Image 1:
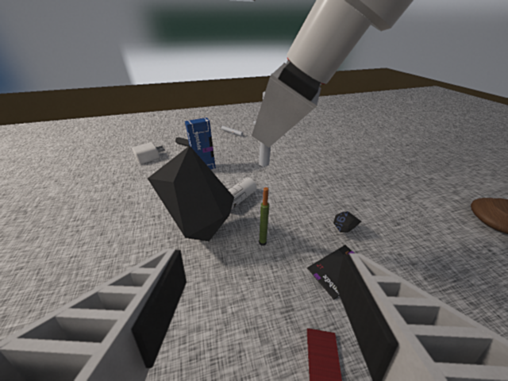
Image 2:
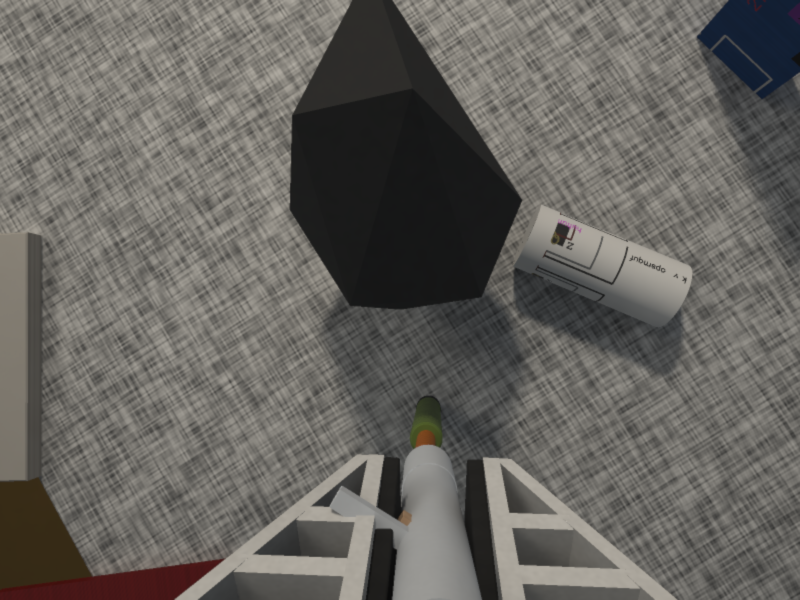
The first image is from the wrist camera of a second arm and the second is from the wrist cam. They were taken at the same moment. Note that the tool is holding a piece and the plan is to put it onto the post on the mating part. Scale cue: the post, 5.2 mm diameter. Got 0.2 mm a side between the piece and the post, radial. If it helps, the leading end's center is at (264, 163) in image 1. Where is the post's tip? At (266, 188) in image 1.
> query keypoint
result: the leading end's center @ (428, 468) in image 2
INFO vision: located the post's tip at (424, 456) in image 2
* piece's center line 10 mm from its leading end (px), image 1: (264, 154)
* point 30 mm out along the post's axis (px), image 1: (267, 162)
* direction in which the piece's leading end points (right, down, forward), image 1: [-0.01, 0.78, 0.62]
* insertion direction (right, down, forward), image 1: [0.01, 0.77, 0.64]
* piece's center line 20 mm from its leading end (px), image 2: (430, 501)
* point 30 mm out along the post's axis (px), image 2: (422, 491)
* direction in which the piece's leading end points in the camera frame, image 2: [0.03, 0.05, 1.00]
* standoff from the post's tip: 26.9 mm
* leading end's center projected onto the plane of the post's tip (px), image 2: (429, 441)
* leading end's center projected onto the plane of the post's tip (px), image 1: (262, 187)
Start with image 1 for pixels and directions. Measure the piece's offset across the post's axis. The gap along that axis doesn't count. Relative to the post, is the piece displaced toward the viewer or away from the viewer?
Away from the viewer
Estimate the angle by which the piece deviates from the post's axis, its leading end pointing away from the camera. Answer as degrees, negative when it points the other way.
-1.5
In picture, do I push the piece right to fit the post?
Yes
